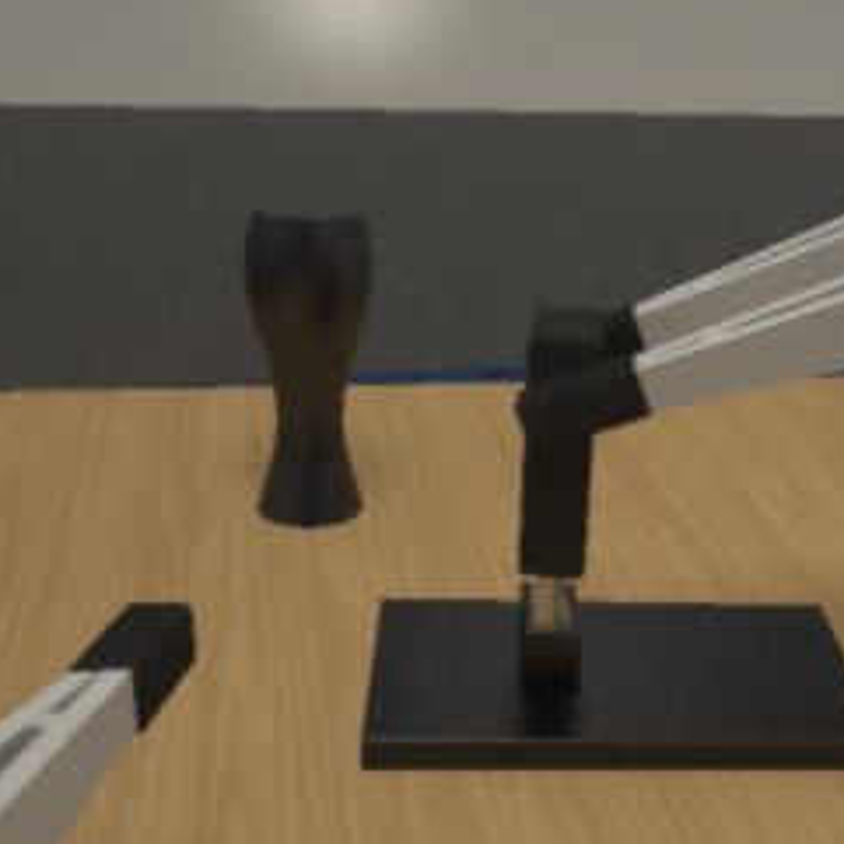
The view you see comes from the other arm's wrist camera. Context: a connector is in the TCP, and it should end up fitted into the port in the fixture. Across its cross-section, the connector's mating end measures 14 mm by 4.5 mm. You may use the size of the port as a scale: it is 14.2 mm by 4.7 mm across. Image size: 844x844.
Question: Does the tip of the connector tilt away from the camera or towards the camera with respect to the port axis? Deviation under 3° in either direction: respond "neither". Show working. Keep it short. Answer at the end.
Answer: If it were straight, the connector would be seen about 62° from end-on
It's seen about 62° from end-on
Its back end leans 62 - 62 = 0°
Final answer: neither

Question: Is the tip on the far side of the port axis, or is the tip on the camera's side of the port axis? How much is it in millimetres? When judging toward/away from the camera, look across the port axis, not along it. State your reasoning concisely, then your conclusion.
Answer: Tip at [550, 604], port at [550, 607]
Gap along the axis ≈ 6.6 mm
Pushed straight in, it lands at [548, 640]
Its miss has a component of 33.0 px towards the camera
Scale that way ≈ 2.96 px/mm
Offset = 33.0 / 2.96 = 11.1 mm
Final answer: 11.1 mm to the camera's side

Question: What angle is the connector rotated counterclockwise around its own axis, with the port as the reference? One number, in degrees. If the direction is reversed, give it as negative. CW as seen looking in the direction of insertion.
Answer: -5

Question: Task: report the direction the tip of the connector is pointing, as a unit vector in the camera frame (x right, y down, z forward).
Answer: [-0.07, 0.94, 0.34]

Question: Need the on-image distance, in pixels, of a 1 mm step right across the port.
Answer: 5.9

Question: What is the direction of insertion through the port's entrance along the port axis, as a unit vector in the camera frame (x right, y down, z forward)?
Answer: [-0.07, 0.94, 0.34]

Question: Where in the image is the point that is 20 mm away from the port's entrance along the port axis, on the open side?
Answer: [556, 499]
